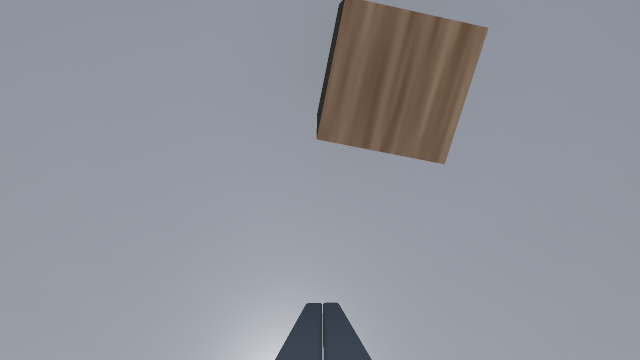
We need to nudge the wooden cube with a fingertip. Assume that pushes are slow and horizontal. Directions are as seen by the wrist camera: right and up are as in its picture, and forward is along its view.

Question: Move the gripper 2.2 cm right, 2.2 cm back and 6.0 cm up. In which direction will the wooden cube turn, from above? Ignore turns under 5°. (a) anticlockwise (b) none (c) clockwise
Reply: a

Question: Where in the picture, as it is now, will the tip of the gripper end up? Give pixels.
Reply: [401, 121]

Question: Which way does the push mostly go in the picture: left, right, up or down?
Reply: up
